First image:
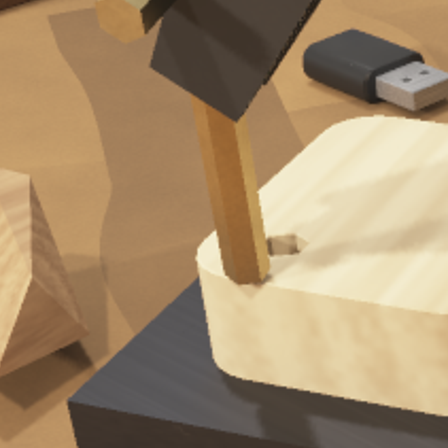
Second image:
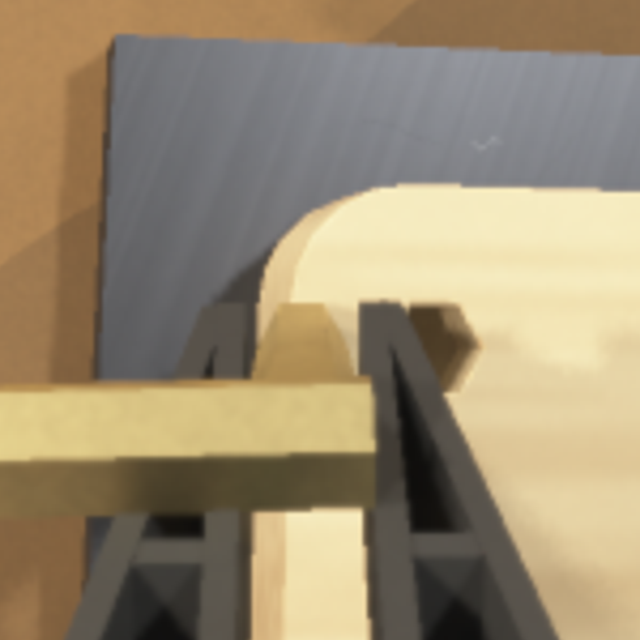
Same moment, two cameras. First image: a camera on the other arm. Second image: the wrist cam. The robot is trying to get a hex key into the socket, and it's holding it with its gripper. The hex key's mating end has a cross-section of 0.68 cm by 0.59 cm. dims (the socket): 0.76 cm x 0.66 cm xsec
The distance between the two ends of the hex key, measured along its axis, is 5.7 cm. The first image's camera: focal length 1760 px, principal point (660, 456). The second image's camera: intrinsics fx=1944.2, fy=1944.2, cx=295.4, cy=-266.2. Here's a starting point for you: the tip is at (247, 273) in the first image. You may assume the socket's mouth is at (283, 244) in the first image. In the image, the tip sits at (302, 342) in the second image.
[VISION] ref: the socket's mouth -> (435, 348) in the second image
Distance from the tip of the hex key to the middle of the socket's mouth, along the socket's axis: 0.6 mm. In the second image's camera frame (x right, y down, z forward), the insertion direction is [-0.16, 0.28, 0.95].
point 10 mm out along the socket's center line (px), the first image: (275, 184)
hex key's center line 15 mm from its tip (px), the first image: (233, 190)
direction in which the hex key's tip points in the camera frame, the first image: [-0.03, 0.70, 0.71]
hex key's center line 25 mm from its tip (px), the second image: (303, 378)
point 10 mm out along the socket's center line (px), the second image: (466, 351)
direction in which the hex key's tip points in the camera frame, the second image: [0.00, 0.21, 0.98]
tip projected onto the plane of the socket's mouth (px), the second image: (301, 342)
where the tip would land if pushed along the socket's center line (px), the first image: (248, 276)
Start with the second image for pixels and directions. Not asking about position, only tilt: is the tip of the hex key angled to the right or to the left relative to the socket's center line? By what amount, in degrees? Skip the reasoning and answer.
9 degrees right
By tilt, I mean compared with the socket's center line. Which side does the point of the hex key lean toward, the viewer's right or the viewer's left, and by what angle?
The viewer's right, 9°
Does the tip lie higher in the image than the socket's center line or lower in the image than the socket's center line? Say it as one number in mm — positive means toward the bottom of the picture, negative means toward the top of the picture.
-0.5
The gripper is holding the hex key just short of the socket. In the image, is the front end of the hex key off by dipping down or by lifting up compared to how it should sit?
up
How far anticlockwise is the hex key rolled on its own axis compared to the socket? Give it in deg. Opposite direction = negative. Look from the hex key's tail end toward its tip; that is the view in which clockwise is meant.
+3
